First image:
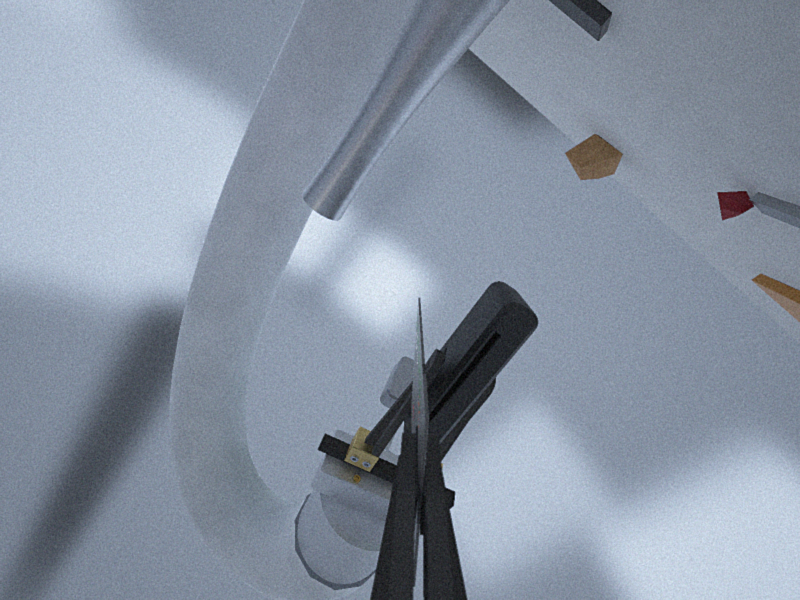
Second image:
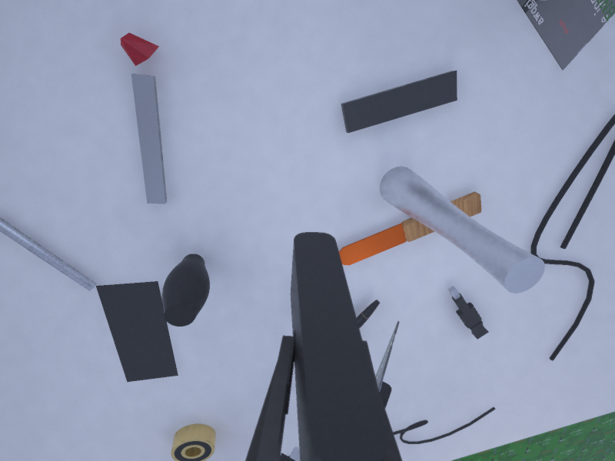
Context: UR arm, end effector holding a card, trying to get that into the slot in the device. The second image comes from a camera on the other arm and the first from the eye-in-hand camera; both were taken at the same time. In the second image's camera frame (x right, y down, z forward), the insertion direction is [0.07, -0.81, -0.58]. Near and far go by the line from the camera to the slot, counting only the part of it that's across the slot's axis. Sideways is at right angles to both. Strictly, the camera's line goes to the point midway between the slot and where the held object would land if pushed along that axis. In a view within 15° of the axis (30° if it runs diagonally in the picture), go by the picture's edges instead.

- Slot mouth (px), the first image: [460, 380]
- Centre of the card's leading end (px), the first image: [415, 354]
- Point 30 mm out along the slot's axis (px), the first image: [468, 419]
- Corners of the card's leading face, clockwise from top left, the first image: [418, 300], [420, 300], [413, 403], [411, 403]
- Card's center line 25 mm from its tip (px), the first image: [416, 383]
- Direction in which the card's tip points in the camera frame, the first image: [0.02, -0.32, 0.95]
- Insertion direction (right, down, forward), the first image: [0.04, -0.31, 0.95]
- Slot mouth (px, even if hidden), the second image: [326, 368]
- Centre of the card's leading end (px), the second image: [385, 367]
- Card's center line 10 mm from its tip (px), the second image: [380, 380]
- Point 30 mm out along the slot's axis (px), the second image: [319, 403]
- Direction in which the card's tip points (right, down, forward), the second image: [0.09, -0.81, -0.58]
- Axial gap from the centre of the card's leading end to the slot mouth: 0 mm
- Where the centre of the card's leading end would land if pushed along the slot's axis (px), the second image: [385, 366]
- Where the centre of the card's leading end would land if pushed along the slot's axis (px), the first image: [415, 353]

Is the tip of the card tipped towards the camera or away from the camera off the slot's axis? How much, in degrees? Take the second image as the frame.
0.5° away

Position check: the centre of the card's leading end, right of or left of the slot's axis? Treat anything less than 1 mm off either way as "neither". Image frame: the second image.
Right

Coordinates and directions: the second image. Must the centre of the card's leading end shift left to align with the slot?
Yes

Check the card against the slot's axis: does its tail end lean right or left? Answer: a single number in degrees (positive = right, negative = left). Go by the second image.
-1.0

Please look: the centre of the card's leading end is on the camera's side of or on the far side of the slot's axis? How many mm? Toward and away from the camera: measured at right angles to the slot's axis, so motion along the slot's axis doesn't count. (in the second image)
11 mm to the far side

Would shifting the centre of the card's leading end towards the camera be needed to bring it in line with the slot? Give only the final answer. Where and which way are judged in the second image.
Yes

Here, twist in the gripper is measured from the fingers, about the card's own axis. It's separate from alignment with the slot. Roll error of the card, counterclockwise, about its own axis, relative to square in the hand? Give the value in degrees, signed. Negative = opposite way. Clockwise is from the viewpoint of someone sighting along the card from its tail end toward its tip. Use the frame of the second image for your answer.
0.4

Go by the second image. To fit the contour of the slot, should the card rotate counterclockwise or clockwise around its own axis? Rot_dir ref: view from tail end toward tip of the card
Clockwise
